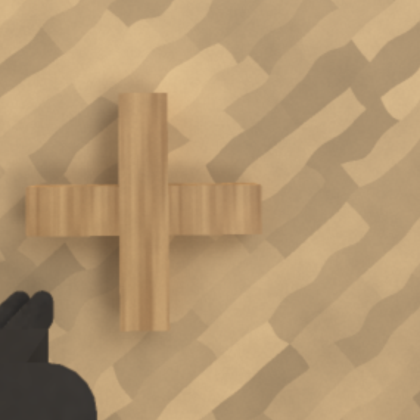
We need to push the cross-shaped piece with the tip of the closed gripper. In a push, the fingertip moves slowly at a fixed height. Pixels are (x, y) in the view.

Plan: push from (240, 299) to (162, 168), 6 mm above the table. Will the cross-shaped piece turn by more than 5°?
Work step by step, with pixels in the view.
In the view, it goes mostly up.
The center of mass is at (144, 208).
The push's line passes right of the center of mass.
Pushing up, right of the center of mass, turns it counterclockwise.
Answer: Yes.
